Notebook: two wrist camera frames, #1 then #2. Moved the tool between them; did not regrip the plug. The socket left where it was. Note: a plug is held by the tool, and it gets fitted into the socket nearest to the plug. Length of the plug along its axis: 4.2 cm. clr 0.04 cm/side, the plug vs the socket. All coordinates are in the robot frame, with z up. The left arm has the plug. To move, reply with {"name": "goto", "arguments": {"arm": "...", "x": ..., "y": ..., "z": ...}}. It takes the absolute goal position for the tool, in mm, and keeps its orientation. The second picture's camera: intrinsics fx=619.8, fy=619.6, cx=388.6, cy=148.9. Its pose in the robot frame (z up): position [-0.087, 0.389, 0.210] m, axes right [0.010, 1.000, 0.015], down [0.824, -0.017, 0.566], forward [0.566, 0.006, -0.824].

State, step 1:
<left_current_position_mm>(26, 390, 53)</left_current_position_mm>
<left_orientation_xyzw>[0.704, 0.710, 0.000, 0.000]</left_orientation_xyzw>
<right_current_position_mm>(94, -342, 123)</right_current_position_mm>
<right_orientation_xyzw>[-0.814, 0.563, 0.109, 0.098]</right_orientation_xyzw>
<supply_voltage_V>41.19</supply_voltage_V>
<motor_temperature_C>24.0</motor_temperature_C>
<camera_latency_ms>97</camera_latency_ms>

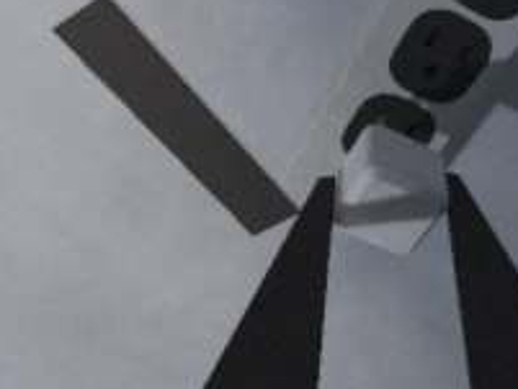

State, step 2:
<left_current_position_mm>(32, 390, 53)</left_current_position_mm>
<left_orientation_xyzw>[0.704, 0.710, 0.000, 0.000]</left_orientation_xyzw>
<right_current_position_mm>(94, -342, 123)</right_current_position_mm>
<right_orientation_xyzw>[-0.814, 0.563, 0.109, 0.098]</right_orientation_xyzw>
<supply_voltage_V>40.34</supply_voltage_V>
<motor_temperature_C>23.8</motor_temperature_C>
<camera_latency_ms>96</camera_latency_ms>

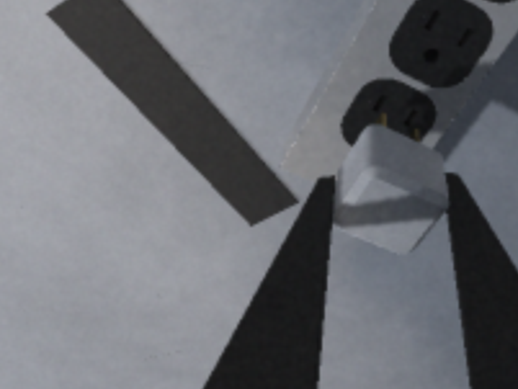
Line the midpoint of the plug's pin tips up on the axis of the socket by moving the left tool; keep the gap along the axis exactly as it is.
{"name": "goto", "arguments": {"arm": "left", "x": 32, "y": 390, "z": 53}}
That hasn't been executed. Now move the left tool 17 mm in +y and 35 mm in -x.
{"name": "goto", "arguments": {"arm": "left", "x": -3, "y": 407, "z": 53}}
